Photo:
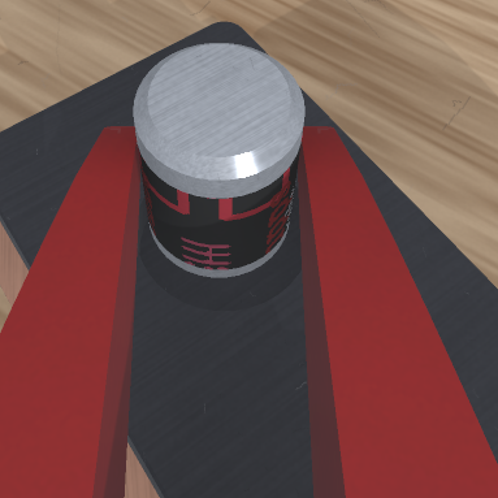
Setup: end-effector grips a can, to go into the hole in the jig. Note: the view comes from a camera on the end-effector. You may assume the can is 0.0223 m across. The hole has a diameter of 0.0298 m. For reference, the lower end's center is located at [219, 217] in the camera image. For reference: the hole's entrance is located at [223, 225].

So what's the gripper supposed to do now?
It's lined up and straight, so guide it straight in.
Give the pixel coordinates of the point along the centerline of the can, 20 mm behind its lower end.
[219, 147]
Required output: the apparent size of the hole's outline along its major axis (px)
176
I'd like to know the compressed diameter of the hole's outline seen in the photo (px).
158
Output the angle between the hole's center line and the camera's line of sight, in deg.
28.1
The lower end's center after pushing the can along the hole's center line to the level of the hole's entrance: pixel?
[219, 238]
